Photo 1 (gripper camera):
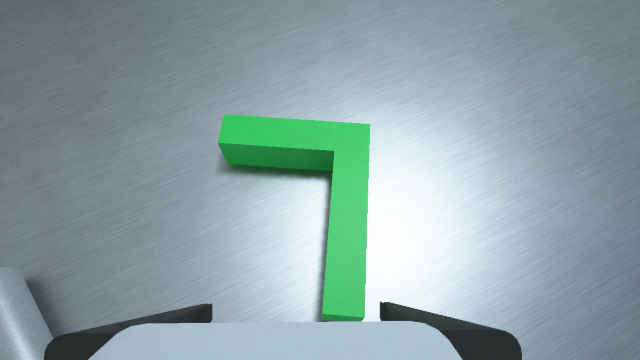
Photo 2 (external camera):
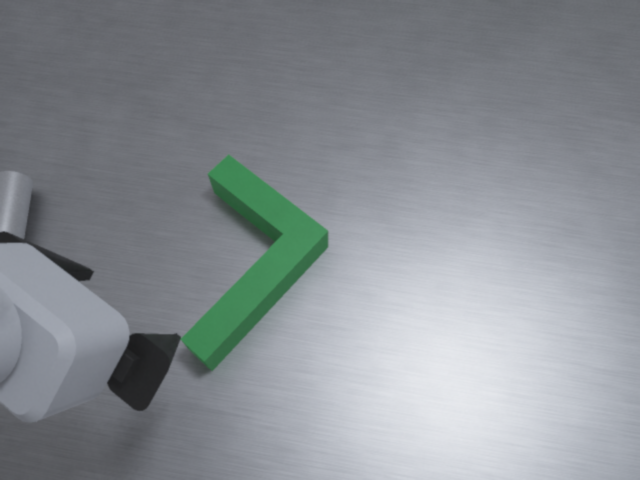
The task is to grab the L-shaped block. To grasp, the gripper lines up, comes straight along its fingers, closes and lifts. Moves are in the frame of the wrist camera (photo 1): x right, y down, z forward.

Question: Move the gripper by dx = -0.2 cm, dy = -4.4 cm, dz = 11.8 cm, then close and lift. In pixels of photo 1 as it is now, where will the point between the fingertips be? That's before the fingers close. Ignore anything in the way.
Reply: (303, 192)

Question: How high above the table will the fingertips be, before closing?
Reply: 1.7 cm

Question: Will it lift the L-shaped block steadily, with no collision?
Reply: No
